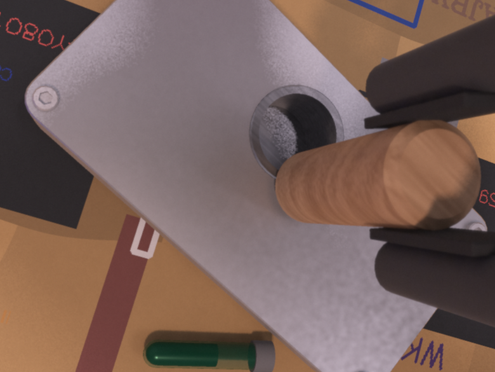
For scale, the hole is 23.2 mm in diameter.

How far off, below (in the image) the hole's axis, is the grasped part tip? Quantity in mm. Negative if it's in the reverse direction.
14.9
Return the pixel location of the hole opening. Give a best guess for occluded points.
(298, 134)
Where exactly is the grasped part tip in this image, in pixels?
(306, 187)
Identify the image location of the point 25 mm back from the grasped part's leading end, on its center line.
(344, 183)
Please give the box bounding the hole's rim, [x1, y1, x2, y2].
[259, 93, 336, 175]
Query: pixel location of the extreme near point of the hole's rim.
(259, 139)
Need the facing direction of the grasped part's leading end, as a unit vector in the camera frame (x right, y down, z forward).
[-0.27, 0.07, 0.96]
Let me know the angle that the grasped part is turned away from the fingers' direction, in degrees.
2
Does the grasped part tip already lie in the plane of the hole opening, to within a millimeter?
Yes
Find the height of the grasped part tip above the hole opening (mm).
0.4
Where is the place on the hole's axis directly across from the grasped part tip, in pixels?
(299, 134)
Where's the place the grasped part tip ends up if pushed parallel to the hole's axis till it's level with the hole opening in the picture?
(306, 187)
